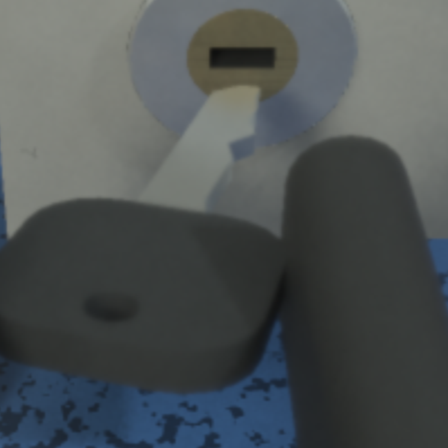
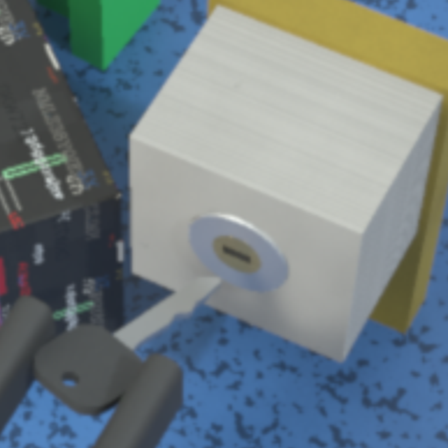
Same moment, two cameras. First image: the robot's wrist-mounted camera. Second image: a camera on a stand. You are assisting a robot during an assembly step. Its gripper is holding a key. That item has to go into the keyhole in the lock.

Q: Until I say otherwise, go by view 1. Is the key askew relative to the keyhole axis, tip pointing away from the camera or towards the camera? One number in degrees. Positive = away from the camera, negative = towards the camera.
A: 15
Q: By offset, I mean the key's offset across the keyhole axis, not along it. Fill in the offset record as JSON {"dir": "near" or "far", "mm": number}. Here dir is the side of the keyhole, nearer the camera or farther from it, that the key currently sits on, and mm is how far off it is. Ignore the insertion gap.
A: {"dir": "near", "mm": 1.3}
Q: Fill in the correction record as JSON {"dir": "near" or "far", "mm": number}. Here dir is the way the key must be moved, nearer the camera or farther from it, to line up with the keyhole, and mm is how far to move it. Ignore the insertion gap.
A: {"dir": "far", "mm": 1.3}
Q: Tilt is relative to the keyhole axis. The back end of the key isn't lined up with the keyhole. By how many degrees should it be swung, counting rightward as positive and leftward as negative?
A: +14°
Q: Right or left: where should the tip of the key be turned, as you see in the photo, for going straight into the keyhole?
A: left
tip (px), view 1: (250, 95)
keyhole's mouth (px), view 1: (242, 57)
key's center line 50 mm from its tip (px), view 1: (106, 334)
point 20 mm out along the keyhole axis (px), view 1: (257, 161)
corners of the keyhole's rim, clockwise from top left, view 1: (209, 47), (275, 46), (274, 68), (209, 68)
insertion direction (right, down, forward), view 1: [0.00, -0.50, 0.87]
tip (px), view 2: (217, 282)
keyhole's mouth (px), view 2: (236, 254)
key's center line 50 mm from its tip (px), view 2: (65, 385)
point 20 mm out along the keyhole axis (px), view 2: (198, 317)
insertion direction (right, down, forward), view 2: [0.44, -0.79, 0.43]
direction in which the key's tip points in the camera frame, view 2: [0.66, -0.52, 0.55]
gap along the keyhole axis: 0.0101 m
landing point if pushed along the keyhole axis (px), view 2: (237, 251)
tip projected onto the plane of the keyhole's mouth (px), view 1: (243, 47)
